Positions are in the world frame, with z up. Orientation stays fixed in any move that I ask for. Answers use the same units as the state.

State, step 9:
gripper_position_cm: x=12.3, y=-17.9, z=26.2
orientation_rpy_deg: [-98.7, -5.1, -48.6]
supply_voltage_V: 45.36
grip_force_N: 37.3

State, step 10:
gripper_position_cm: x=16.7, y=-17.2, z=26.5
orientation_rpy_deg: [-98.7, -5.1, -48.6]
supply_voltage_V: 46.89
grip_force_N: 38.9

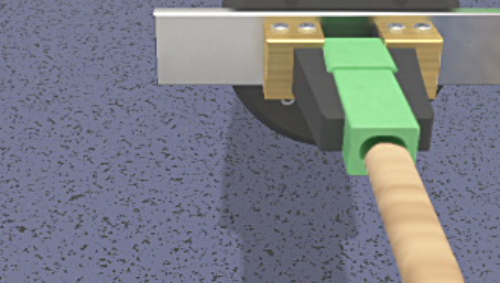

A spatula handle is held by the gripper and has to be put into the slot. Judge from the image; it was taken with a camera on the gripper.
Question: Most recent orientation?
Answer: [-98.7, -5.1, -48.6]
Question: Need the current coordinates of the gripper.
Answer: x=16.7, y=-17.2, z=26.5
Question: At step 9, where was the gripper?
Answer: x=12.3, y=-17.9, z=26.2
